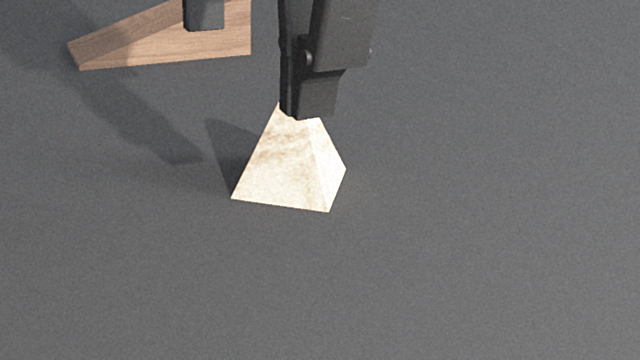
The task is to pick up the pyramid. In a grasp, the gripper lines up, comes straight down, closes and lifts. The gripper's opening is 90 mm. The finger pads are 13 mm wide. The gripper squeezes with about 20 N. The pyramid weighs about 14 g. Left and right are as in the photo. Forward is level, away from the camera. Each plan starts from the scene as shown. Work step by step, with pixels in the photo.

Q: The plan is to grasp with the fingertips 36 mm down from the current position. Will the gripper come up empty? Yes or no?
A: Open fingertips: (208, 112) and (297, 205)
Their height above the table: 17 mm
Way in: clear.
The fingers overlap it by 8 mm from their tips.
They meet a corner or a slope.
That's too steep for friction to hold.
Answer: Yes

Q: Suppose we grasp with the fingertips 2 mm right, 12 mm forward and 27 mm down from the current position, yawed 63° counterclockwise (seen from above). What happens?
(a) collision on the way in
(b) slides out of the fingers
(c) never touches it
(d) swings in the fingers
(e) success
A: Open fingertips: (140, 116) and (367, 125)
Their height above the table: 25 mm
Way in: clear.
The fingers overlap it by 17 mm from their tips.
Width at the pads: 19 mm
Once gripped, the pads press on it about 25° from head-on.
Weight: about 14 g
Center of mass: (291, 156), 2 mm horizontally from the middle of where it's gripped
The pads can hold that.
Answer: e
